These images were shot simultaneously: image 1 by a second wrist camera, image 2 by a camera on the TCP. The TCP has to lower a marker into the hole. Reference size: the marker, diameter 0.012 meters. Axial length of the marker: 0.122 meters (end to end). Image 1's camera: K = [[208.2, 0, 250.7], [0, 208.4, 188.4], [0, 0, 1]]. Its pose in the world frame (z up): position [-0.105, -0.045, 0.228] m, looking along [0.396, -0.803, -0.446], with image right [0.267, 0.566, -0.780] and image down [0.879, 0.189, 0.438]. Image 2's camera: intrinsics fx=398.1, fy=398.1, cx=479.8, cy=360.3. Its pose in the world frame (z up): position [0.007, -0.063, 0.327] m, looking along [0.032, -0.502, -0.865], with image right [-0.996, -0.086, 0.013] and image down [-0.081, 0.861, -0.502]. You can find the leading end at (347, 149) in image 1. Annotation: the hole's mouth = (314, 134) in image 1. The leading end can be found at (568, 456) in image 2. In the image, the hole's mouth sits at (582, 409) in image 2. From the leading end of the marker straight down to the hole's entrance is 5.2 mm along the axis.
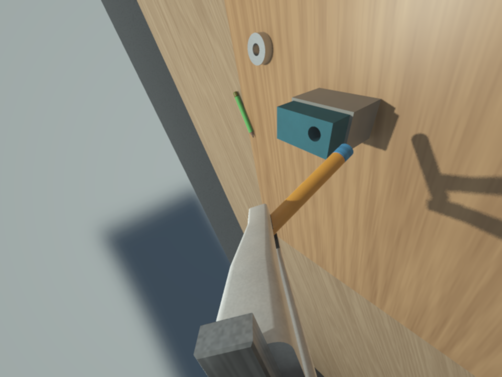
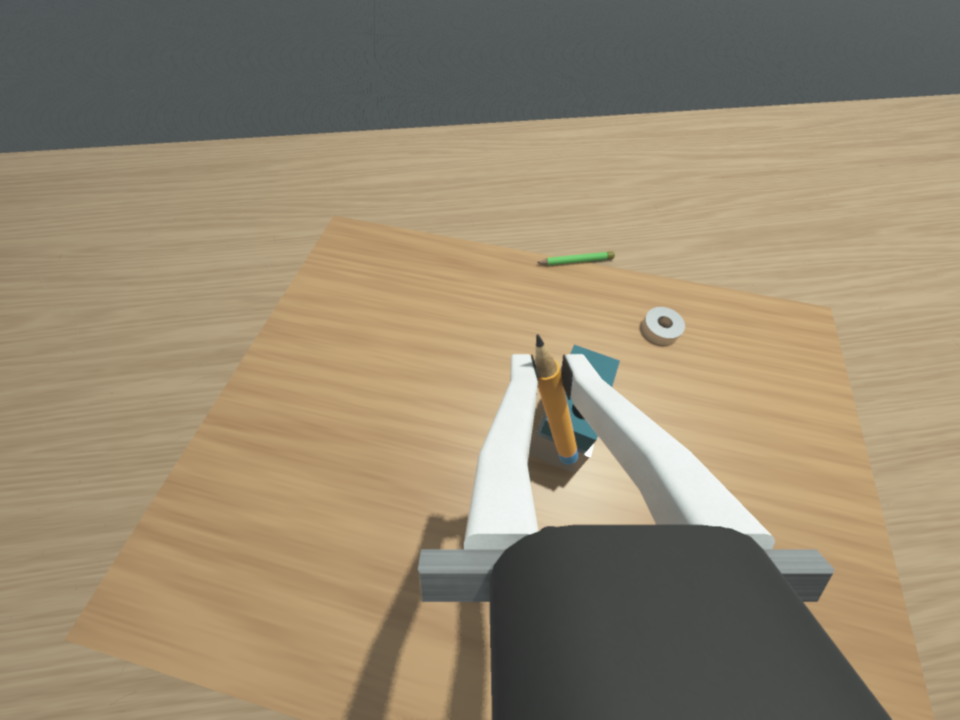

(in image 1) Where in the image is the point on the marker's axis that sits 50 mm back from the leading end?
(306, 189)
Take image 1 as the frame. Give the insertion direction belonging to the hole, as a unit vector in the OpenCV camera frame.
[0.78, -0.44, 0.45]
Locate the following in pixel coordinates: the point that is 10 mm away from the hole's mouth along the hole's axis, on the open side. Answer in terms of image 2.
(585, 403)
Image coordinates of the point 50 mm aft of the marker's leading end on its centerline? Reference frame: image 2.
(559, 419)
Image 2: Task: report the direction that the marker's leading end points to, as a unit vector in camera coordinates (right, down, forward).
[0.27, 0.58, 0.76]
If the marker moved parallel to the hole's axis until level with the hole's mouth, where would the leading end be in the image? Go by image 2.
(567, 458)
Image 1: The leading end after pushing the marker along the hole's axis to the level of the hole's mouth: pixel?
(351, 146)
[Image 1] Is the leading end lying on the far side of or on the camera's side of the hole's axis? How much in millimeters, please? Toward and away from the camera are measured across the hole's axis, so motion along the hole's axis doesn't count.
Camera's side, 27 mm
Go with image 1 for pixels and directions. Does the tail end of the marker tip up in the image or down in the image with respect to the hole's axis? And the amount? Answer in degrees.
Down, 13 degrees
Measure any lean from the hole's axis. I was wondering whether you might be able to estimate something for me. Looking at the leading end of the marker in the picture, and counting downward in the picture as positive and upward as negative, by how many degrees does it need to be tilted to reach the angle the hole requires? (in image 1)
+13°
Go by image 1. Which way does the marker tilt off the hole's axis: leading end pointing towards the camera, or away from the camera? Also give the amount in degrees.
Towards, 13 degrees
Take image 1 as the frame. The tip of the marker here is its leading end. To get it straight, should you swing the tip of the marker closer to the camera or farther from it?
farther
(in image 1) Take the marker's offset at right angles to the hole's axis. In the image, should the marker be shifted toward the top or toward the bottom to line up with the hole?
Toward the top
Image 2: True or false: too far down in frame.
True
